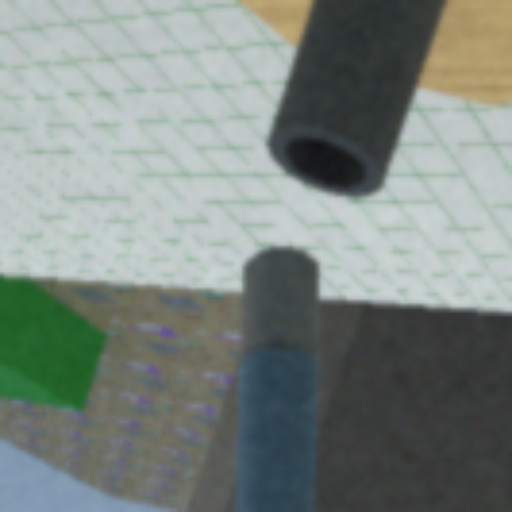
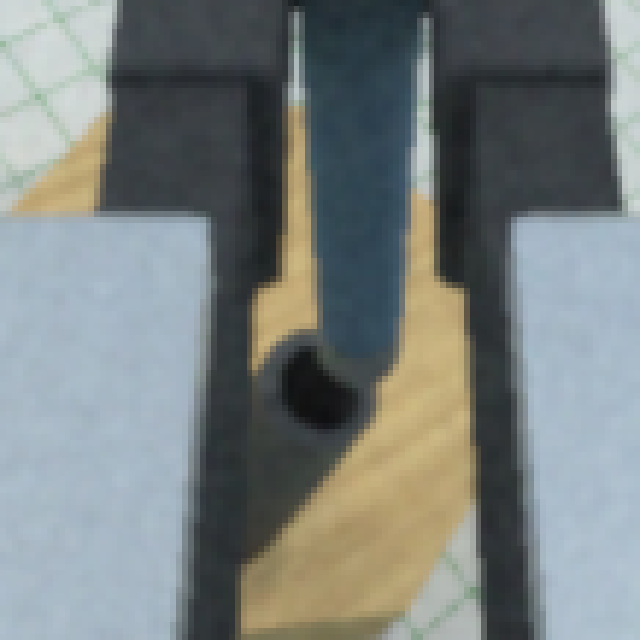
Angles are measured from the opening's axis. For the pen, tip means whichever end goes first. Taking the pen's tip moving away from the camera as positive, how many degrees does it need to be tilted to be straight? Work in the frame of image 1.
-8°
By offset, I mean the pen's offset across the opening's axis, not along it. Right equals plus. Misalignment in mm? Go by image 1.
-1.3 mm
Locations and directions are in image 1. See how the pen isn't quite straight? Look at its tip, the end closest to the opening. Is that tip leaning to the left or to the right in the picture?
Left
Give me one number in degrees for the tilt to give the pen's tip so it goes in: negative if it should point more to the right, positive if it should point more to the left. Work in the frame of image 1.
-17°
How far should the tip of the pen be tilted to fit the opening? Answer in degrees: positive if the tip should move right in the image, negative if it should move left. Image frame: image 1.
+17°
